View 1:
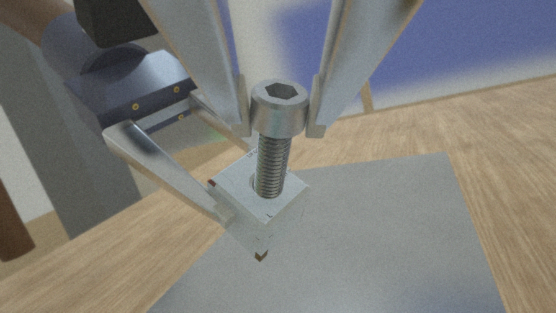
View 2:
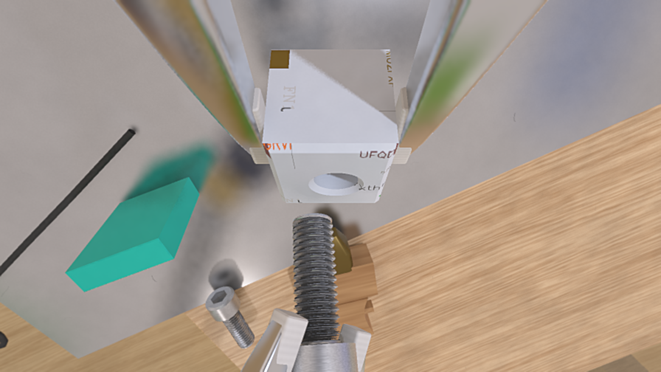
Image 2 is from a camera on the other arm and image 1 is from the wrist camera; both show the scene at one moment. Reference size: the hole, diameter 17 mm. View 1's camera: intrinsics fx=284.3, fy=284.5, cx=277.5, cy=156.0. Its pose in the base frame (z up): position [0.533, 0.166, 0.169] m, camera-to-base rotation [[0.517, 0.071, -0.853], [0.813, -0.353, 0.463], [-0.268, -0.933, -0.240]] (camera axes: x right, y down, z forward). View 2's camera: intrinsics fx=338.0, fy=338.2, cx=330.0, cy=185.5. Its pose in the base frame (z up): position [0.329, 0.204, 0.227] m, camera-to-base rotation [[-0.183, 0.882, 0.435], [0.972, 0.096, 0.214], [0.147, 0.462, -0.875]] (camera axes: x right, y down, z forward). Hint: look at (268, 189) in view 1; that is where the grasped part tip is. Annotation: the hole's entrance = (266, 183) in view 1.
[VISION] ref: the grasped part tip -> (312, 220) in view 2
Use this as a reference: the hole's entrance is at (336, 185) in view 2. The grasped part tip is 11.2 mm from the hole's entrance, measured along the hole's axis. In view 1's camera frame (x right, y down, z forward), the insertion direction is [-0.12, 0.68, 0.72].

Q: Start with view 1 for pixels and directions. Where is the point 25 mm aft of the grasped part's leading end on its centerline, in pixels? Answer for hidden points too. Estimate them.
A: (272, 154)

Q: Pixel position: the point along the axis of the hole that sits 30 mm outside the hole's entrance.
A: (270, 148)

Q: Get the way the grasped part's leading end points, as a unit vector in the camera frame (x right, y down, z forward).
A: [-0.11, 0.75, 0.66]

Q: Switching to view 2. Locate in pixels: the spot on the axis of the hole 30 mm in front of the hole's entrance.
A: (336, 264)

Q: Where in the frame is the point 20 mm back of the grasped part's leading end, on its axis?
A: (314, 271)

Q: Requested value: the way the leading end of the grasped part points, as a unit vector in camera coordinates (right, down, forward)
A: [-0.07, -0.88, 0.46]

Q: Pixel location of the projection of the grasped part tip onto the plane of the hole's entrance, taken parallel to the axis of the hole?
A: (312, 194)

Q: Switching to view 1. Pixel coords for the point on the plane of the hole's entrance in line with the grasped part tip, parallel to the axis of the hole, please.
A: (266, 200)

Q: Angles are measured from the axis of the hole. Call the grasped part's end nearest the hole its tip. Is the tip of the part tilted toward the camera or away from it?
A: toward

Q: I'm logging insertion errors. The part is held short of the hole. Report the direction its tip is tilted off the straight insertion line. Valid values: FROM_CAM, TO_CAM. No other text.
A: TO_CAM

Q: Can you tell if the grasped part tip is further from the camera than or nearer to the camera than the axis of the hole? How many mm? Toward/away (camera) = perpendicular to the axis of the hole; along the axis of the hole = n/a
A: 12.7 mm nearer

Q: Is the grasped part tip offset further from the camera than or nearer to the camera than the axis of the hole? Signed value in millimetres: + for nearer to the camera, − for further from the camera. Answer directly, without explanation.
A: +12.7

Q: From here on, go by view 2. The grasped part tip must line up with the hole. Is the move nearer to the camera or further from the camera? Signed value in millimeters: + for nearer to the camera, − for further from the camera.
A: +9.0
